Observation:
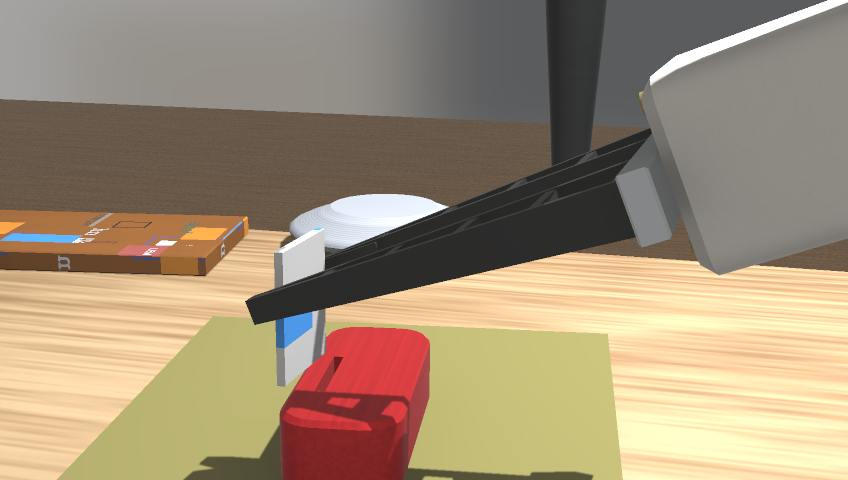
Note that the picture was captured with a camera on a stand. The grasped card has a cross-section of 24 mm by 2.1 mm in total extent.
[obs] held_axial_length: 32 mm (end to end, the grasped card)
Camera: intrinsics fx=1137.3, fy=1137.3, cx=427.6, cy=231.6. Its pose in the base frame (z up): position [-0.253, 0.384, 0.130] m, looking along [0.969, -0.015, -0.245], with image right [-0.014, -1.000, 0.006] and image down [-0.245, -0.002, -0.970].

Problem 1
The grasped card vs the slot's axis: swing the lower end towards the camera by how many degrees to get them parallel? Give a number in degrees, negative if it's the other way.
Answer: 0
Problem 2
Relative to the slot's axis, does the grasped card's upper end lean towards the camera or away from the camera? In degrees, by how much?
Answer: 0°
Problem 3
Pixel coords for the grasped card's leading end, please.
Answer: [302, 368]
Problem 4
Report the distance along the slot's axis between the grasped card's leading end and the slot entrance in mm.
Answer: 10.2 mm
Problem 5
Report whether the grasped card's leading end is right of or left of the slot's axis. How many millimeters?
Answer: Left, 6.8 mm
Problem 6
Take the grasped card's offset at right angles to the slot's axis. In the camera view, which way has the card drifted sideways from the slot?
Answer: To the left
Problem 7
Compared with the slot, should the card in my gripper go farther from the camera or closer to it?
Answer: It should go farther from the camera.
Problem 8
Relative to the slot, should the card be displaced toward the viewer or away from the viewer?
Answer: Away from the viewer
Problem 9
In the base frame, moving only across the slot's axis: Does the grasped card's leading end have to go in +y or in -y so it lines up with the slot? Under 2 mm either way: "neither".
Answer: -y
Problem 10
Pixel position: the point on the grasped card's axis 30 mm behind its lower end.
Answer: [300, 247]
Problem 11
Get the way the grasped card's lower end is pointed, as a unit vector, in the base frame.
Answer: [0.00, 0.00, -1.00]
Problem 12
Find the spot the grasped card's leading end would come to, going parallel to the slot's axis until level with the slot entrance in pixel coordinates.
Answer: [303, 408]
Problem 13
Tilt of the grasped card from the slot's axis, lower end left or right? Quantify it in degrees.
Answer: 0°
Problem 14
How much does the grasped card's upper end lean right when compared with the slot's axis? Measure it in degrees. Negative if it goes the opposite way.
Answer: 0
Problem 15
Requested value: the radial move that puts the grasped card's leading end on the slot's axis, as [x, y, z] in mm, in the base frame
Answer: [23.5, -4.7, 0.0]
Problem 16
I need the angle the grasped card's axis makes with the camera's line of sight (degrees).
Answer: 69°
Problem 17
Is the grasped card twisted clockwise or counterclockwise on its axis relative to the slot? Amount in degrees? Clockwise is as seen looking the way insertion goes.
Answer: Clockwise, 11°
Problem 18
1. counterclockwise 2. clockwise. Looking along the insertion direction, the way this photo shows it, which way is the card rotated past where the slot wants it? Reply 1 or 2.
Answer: 2
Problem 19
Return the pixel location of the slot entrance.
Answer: [329, 373]
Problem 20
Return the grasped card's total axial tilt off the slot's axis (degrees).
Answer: 0°
